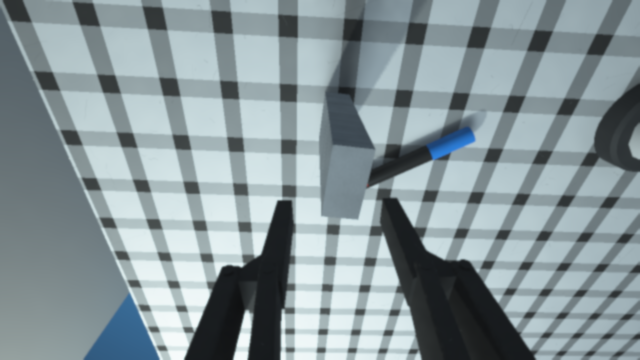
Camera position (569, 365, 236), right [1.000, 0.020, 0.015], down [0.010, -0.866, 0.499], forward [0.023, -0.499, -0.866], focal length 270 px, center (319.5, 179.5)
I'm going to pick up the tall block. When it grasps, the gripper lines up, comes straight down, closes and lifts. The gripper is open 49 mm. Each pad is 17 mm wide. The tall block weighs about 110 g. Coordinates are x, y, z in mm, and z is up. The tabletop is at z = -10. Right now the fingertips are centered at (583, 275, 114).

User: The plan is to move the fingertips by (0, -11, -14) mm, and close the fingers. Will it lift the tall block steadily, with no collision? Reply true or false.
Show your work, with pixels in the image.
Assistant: Open fingertips: (294, 213) and (373, 211)
Their height above the table: 110 mm
Way in: clear.
The fingers overlap it by 11 mm from their tips.
Width at the pads: 21 mm
Once gripped, the pads press on it about 5° from head-on.
Weight: about 110 g
Center of mass: (338, 142), 21 mm horizontally from the middle of where it's gripped
The pads can hold that.
Answer: true

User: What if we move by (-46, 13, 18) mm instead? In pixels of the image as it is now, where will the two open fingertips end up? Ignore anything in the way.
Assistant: (191, 212) and (294, 210)

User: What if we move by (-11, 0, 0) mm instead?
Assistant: (273, 213) and (361, 211)

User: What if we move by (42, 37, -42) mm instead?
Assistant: (363, 124) and (441, 122)

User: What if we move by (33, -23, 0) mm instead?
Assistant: (348, 244) and (429, 242)

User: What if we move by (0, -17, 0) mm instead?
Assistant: (293, 236) and (377, 234)

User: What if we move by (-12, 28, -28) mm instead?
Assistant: (274, 145) and (357, 144)

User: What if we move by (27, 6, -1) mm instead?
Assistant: (342, 202) and (431, 200)

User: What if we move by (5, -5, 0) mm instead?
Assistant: (302, 219) and (388, 217)
